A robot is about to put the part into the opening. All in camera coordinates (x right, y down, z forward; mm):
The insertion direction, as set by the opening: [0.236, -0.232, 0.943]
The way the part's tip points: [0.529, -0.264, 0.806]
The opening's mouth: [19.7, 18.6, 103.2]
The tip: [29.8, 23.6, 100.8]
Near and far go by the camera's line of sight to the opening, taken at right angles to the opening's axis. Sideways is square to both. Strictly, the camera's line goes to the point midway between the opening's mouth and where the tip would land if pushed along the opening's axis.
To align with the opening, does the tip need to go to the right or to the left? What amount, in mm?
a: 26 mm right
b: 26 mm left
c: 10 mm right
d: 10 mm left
d
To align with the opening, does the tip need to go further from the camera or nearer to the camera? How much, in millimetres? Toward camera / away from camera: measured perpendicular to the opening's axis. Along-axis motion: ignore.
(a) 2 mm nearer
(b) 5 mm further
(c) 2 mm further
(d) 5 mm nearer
d
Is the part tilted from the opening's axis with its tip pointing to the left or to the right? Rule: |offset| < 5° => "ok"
Right
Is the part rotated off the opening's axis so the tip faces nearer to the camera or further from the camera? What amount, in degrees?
3° nearer
